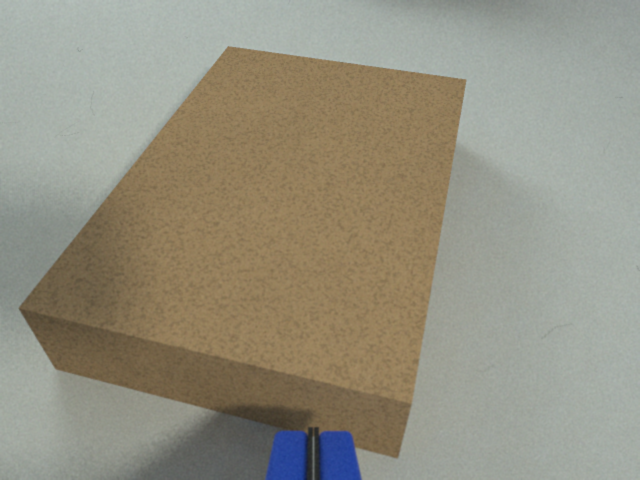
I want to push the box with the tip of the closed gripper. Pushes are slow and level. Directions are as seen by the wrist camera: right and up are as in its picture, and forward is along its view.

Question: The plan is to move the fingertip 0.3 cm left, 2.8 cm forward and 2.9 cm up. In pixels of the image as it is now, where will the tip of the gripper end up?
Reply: (303, 295)

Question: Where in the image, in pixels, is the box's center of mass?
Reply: (292, 202)

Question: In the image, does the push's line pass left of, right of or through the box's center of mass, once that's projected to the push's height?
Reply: Through it

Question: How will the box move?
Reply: It slides along with almost no turn.

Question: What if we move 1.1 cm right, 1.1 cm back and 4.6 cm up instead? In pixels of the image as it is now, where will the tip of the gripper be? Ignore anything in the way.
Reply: (372, 226)

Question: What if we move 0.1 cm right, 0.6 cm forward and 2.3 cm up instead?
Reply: (317, 332)

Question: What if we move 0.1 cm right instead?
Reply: (317, 450)

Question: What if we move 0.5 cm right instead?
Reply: (339, 450)
